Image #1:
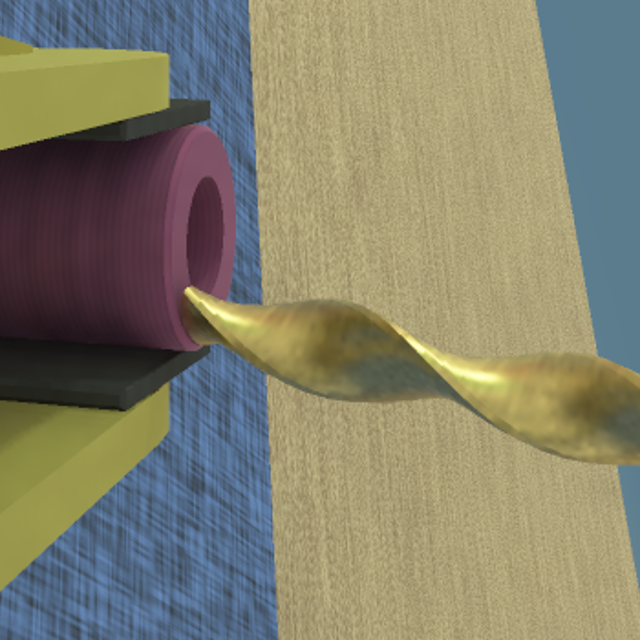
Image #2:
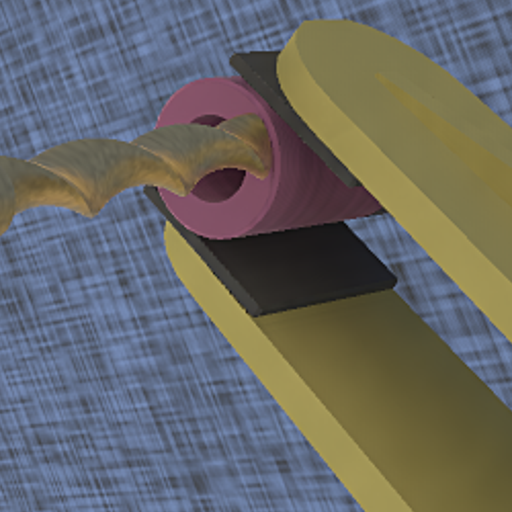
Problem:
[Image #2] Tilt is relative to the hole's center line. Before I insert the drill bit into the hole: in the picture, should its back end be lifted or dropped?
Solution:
Lifted
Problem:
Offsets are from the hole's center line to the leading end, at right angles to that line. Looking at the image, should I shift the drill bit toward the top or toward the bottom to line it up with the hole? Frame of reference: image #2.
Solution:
Shift it toward the bottom of the image.
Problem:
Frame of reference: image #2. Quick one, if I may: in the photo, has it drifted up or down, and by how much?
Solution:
Up, 1 mm
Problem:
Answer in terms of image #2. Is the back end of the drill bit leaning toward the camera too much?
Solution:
Yes
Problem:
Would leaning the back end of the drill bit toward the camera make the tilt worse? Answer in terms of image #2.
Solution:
Yes
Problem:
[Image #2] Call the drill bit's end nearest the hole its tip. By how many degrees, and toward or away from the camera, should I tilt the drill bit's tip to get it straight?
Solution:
11 degrees, toward the camera.
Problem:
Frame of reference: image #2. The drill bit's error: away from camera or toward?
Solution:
Toward the camera.
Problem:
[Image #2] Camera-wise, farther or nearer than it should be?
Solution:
Nearer
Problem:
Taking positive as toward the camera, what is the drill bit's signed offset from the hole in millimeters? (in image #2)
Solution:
+5 mm
